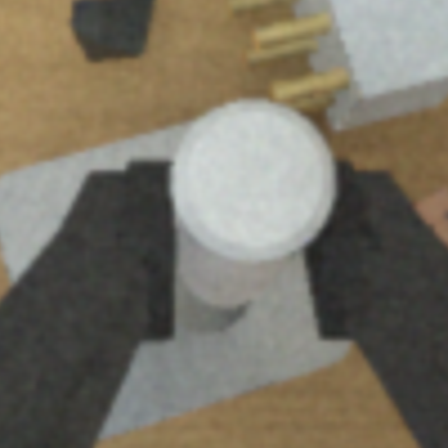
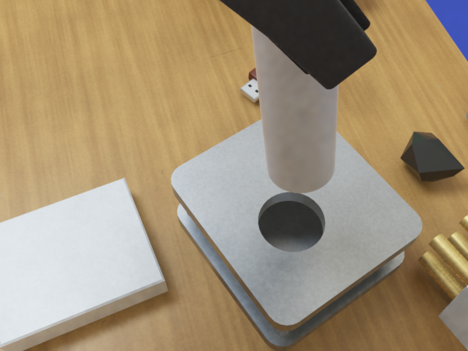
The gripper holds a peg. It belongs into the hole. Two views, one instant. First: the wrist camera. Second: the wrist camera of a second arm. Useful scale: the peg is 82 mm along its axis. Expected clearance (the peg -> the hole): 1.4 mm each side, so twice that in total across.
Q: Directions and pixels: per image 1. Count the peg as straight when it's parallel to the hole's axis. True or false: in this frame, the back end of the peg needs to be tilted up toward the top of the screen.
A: True

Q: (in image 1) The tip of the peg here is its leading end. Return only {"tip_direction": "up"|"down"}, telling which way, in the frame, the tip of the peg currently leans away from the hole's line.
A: {"tip_direction": "up"}

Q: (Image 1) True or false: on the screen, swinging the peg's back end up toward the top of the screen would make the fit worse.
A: False

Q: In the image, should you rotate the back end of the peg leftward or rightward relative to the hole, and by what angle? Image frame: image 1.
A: Rightward, 7°
